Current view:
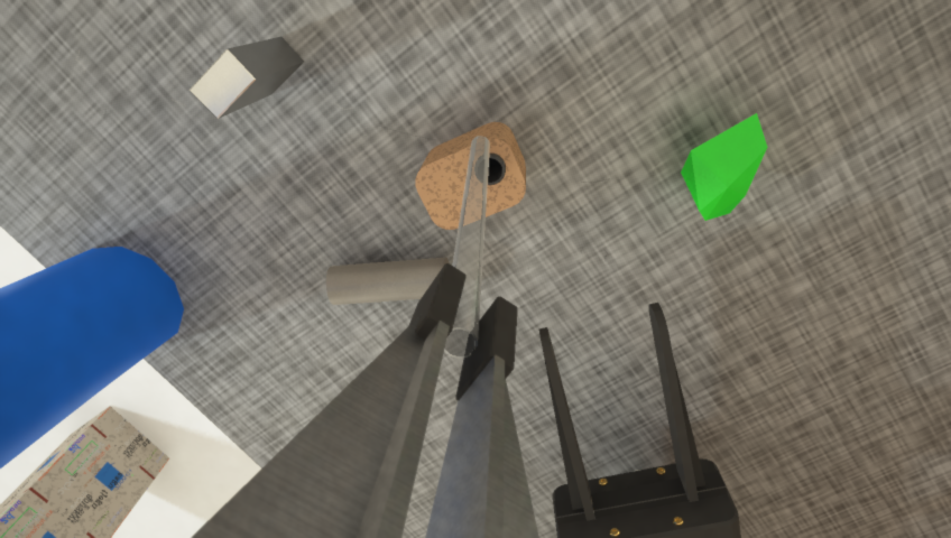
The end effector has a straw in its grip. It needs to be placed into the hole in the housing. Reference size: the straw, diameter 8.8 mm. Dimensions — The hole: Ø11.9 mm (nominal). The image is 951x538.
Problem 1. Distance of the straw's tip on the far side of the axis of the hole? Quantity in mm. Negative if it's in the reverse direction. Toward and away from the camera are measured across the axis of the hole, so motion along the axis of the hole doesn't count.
-11

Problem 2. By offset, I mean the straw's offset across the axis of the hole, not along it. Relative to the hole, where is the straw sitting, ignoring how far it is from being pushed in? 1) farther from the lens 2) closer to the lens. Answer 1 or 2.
2

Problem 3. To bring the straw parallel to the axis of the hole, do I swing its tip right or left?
Right

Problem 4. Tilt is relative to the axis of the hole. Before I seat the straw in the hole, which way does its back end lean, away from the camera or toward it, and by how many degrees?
Away from the camera, by 3 degrees.

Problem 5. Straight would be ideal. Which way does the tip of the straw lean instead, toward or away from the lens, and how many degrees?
Toward the lens, 3°
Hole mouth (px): [490, 170]
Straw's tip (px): [480, 144]
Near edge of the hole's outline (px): [492, 158]
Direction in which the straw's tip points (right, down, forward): [0.04, -0.47, 0.88]
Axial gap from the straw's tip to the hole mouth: 0 mm
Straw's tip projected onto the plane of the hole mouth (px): [480, 144]
